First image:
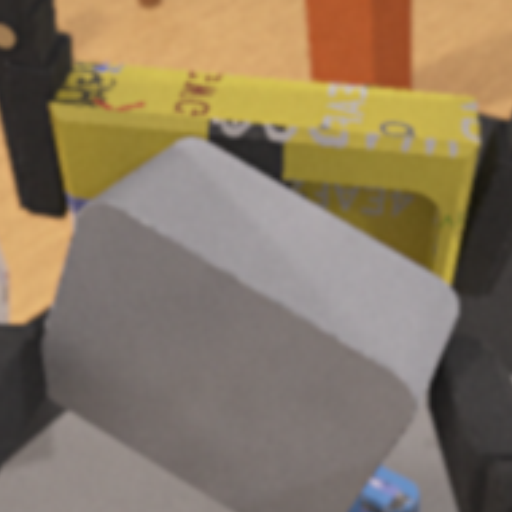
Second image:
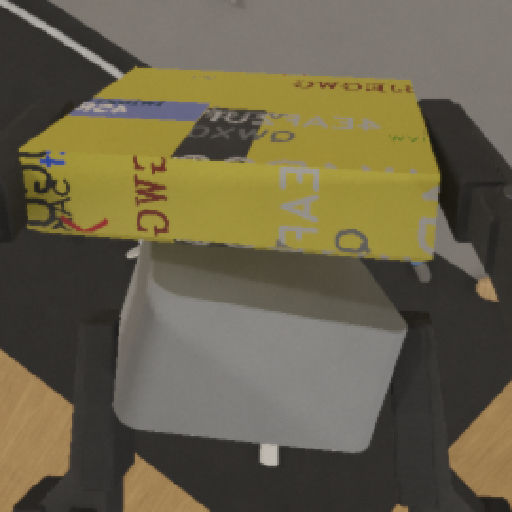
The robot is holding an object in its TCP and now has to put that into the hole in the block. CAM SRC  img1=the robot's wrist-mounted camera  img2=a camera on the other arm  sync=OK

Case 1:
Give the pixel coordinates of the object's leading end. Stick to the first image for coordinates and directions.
(277, 301)
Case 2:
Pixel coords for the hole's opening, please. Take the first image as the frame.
(287, 270)
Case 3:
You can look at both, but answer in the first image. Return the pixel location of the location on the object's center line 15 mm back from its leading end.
(245, 342)
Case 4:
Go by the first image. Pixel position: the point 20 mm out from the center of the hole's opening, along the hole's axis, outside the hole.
(274, 337)
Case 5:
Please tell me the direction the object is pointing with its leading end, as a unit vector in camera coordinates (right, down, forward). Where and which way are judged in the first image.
[0.34, -0.48, 0.81]
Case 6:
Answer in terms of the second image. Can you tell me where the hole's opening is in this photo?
(274, 178)
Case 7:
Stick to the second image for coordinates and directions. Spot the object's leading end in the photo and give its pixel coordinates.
(270, 263)
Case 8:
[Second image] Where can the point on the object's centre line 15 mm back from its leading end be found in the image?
(253, 319)
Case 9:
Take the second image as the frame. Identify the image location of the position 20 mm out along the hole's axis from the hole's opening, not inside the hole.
(273, 249)
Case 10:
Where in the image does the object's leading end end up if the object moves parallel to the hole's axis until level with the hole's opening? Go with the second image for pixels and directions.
(271, 193)
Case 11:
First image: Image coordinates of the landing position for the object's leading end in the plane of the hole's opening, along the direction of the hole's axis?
(289, 240)
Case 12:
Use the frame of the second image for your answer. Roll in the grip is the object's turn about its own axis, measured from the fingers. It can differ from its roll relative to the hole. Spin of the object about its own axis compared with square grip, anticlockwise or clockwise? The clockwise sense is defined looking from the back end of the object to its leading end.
clockwise
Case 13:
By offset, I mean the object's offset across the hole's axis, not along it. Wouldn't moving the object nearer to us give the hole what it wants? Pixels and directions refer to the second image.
No
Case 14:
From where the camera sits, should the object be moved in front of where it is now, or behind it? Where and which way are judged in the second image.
behind
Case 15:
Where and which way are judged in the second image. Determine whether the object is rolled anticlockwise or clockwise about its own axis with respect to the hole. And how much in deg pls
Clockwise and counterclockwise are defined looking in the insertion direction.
19 degrees clockwise
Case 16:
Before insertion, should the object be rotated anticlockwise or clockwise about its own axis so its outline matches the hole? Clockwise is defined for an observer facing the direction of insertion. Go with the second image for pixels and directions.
anticlockwise
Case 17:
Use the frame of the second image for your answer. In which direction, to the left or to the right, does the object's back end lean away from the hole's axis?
left
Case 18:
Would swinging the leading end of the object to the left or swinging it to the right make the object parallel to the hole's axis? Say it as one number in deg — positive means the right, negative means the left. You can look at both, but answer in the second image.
-16
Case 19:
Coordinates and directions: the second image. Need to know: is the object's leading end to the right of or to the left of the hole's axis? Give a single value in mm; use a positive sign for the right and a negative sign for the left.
-0.7
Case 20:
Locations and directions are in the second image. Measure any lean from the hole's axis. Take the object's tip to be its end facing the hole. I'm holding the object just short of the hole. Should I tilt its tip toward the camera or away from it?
Toward the camera.
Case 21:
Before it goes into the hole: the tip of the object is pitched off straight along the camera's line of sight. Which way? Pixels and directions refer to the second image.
Away from the lens
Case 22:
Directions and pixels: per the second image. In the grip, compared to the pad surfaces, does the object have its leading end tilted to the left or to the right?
right
